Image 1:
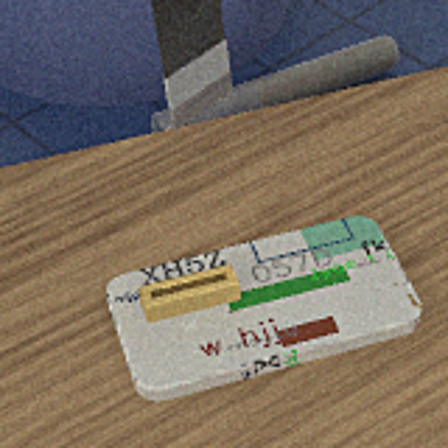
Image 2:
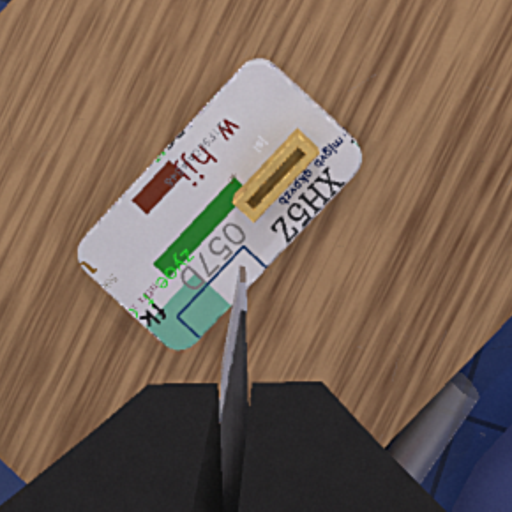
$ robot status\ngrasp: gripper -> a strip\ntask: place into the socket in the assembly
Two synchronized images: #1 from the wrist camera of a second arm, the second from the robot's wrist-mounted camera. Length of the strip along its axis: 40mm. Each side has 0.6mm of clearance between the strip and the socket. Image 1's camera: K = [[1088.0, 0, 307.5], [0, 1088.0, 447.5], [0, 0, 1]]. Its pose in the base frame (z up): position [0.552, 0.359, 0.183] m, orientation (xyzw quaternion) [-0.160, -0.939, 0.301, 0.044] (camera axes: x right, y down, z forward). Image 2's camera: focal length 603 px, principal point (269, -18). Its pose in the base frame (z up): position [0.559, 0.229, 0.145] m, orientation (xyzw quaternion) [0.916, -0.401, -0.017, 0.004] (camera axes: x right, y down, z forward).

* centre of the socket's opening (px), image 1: (188, 284)
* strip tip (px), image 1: (203, 109)
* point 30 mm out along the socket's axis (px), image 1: (171, 171)
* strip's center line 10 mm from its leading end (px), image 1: (195, 57)
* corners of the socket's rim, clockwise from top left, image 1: (149, 290), (224, 271), (227, 278), (151, 297)
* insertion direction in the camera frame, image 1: [0.01, 0.58, 0.82]
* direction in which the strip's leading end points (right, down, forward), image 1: [0.06, 0.65, 0.76]
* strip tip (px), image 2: (233, 316)
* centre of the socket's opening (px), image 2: (275, 179)
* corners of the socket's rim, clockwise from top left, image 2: (298, 147), (305, 154), (253, 210), (246, 203)
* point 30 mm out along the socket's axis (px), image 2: (272, 243)
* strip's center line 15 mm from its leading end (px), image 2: (233, 397)
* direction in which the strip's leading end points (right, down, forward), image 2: [-0.06, -0.08, 1.00]
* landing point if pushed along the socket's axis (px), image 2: (251, 201)
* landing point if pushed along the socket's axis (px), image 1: (221, 278)

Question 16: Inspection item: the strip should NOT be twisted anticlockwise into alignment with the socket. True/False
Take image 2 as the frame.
True

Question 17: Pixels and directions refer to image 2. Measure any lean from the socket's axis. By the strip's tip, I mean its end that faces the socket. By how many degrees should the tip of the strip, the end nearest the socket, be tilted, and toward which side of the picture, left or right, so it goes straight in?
5.2° to the right

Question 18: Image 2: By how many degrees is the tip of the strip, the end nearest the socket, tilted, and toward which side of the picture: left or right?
5.2° to the left

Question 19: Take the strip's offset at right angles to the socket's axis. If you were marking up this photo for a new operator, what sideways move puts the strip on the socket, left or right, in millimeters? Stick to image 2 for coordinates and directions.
Right, 4.7 mm

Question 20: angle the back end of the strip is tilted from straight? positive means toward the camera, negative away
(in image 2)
-2.7°

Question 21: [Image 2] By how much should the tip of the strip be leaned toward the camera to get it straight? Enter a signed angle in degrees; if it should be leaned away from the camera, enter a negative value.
-2.7°

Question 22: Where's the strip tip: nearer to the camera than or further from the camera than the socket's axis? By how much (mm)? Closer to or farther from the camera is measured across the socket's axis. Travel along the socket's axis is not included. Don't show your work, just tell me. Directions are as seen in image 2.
5.3 mm further

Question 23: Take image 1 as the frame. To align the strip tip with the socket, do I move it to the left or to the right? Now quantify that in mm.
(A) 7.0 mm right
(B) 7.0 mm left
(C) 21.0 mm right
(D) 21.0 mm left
B
